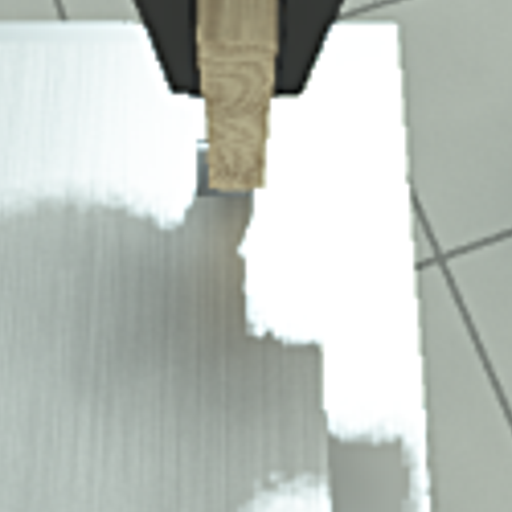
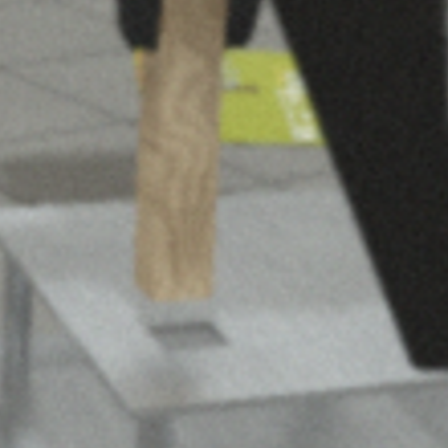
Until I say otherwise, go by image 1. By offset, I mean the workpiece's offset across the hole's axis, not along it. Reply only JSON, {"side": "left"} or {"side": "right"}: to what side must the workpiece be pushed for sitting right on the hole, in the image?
{"side": "left"}

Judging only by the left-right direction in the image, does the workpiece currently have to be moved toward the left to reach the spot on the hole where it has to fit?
Yes

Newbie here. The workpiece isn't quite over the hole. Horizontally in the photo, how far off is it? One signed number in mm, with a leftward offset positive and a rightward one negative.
-2 mm

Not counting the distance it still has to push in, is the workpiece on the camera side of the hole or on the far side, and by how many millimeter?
On the camera side, 2 mm.

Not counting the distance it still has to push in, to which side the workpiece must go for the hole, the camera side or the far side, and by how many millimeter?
To the far side, 2 mm.

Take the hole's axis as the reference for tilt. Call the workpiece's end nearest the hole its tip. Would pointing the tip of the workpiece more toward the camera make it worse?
No

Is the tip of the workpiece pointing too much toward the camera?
No
